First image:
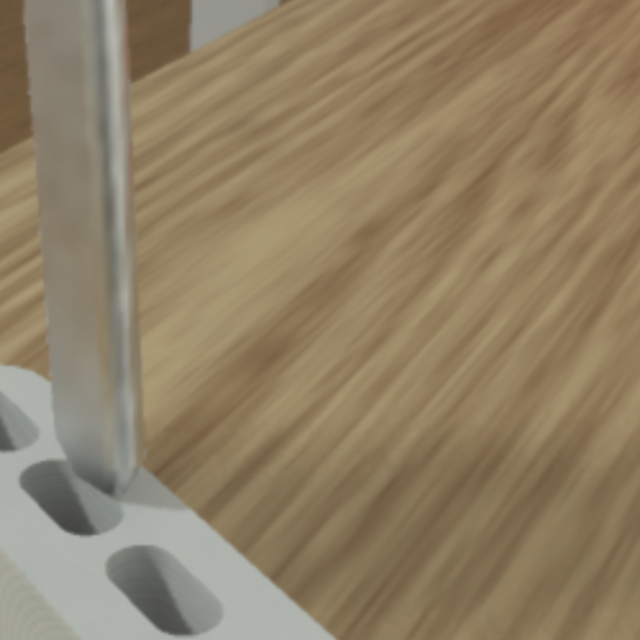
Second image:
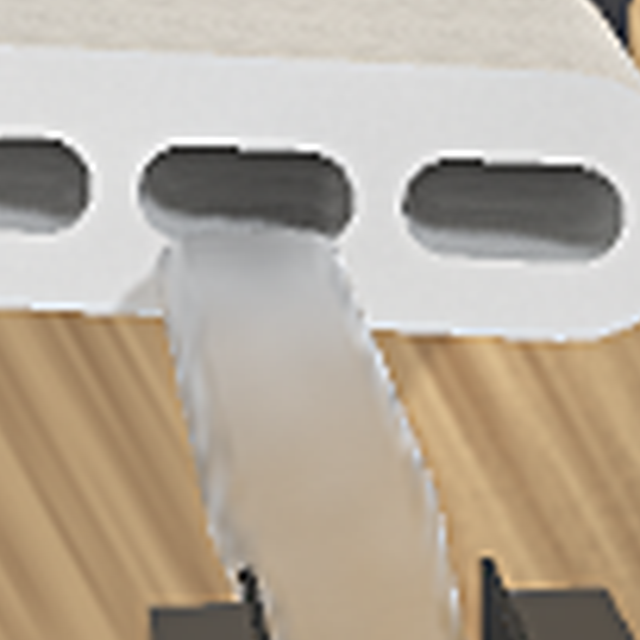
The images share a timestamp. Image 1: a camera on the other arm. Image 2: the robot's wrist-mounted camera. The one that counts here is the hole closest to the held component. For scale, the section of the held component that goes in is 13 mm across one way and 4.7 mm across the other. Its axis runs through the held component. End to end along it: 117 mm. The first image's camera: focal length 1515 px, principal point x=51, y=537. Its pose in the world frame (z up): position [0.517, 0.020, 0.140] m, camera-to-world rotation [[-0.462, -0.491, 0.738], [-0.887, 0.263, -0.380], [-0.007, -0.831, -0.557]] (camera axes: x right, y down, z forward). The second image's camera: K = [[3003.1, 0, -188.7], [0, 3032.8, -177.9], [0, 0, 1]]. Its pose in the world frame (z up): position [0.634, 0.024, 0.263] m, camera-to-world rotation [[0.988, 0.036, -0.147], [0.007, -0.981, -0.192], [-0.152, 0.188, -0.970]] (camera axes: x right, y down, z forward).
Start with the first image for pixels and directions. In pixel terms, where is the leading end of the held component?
x=101, y=480

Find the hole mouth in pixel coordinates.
x=70, y=496

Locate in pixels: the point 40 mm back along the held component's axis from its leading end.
x=78, y=87

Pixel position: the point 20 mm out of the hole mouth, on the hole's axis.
x=52, y=324

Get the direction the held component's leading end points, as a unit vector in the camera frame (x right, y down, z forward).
[0.07, 0.88, 0.48]

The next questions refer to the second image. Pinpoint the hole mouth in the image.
x=245, y=196

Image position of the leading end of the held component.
x=241, y=249

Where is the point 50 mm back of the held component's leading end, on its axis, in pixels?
x=332, y=545

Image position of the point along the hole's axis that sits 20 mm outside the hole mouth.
x=243, y=264

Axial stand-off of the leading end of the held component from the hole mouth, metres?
0.001 m

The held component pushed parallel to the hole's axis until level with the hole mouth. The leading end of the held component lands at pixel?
x=242, y=247

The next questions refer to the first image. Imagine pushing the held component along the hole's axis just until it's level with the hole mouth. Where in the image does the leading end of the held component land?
x=101, y=485

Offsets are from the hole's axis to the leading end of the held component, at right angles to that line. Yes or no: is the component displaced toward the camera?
No

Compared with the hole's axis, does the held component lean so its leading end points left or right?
Left

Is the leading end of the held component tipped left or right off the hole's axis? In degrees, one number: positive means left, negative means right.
+2

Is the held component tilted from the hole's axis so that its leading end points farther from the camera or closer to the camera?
Closer

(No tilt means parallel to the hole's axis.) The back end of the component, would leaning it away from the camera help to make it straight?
No

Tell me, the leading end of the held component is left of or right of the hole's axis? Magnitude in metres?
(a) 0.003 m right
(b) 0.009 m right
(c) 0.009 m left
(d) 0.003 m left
a

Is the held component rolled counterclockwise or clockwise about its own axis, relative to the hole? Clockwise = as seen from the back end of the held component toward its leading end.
Counterclockwise

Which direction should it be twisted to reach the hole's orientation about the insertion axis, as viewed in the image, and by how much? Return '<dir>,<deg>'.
clockwise,5
